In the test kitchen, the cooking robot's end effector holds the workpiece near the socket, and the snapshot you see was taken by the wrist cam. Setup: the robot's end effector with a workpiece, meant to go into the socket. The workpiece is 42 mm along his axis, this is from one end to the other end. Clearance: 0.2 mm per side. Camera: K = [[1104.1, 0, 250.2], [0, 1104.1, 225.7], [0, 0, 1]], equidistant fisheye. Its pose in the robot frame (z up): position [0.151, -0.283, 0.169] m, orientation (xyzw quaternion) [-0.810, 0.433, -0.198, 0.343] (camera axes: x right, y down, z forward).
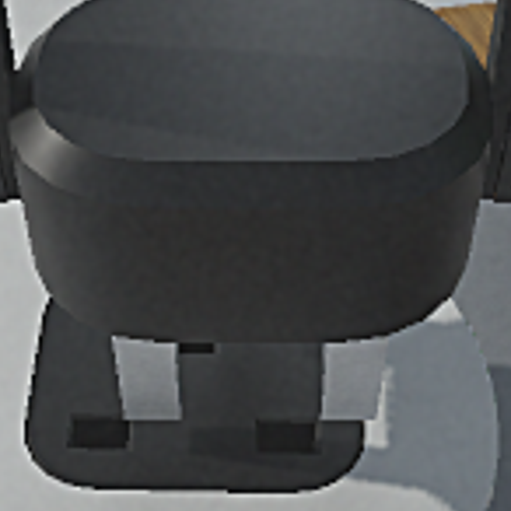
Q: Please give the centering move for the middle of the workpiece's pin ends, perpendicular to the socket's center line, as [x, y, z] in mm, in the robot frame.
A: [-3.8, 5.2, 0.0]

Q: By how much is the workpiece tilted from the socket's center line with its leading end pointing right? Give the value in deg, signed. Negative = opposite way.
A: 1

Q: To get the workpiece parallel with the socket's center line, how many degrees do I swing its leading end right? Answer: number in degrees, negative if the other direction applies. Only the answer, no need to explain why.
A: -1

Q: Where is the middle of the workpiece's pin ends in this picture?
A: [250, 344]

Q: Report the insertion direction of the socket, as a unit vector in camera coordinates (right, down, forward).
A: [-0.02, 0.73, 0.69]

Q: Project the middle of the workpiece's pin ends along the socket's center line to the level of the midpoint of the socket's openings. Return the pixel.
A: [249, 370]

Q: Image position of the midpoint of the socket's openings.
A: [196, 371]

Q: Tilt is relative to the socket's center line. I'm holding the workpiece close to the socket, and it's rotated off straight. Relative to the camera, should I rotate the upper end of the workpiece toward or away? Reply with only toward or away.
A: away

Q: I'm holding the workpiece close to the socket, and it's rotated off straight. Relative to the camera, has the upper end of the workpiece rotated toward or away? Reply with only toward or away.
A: toward

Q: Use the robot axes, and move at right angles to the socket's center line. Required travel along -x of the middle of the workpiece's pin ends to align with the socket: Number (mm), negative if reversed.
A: 3.8

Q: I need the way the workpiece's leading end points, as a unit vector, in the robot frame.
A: [0.04, 0.00, -1.00]

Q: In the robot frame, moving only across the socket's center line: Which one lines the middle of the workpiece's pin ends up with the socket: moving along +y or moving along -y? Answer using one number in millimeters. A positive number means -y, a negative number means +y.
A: -5.2

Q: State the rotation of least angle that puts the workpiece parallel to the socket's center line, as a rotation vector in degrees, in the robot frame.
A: [0, 2, 0]

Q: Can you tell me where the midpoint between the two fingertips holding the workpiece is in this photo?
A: [250, 188]

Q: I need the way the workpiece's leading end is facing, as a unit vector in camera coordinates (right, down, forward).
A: [0.00, 0.70, 0.71]

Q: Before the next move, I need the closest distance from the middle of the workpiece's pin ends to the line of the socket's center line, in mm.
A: 6.5
